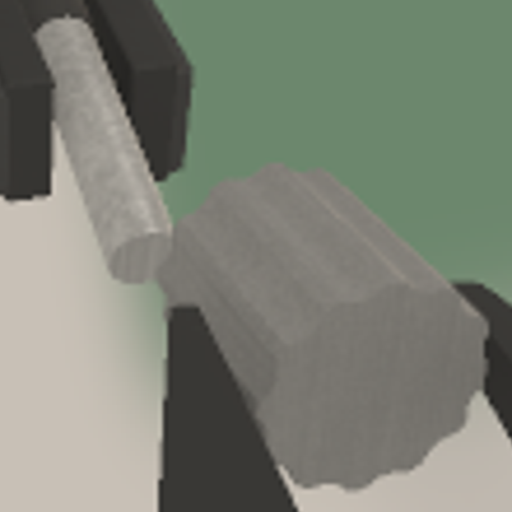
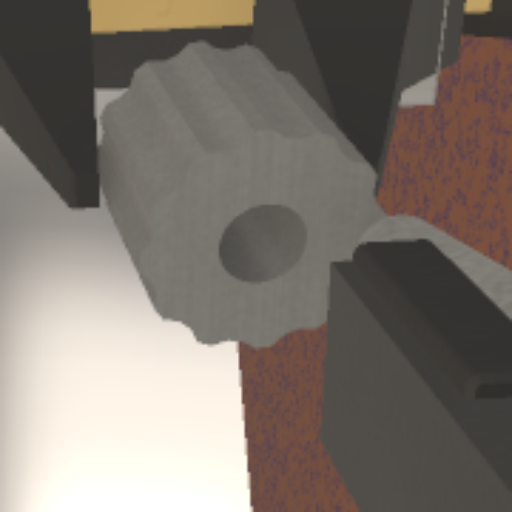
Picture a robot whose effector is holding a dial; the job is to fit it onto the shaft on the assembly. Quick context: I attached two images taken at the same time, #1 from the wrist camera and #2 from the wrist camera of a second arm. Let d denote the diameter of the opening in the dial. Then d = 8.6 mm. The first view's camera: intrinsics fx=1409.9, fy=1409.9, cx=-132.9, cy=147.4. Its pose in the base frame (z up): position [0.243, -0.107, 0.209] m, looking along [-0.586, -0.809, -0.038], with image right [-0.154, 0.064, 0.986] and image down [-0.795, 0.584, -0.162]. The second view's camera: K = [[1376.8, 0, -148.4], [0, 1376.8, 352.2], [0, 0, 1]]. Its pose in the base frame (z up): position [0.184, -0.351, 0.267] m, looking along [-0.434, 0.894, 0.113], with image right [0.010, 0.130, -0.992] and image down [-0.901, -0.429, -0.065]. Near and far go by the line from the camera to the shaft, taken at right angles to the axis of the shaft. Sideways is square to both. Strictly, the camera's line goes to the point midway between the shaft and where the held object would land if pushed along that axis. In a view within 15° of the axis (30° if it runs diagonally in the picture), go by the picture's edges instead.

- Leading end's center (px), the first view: [259, 261]
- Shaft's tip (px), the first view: [144, 259]
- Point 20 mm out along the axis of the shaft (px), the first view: [202, 407]
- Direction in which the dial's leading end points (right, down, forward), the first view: [-0.22, -0.45, 0.87]
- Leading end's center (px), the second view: [263, 244]
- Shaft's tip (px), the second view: [397, 258]
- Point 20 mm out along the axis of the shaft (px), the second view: [339, 218]
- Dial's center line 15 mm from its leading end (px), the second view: [220, 178]
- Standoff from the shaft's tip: 4 mm
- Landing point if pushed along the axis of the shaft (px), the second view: [271, 252]
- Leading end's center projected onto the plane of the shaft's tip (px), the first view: [248, 236]
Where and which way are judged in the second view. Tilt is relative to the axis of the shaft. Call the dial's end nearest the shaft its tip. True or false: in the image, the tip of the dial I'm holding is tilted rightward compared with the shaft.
True
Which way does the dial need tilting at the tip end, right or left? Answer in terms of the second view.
Left
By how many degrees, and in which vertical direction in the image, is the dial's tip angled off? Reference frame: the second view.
16° down
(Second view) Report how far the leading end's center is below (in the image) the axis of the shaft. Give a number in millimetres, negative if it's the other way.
0
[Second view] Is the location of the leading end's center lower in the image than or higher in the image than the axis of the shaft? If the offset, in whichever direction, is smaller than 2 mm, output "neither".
neither
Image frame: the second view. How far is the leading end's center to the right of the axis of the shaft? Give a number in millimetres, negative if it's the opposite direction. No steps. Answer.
-12
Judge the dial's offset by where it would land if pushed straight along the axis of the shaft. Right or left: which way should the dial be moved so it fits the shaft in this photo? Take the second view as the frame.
right
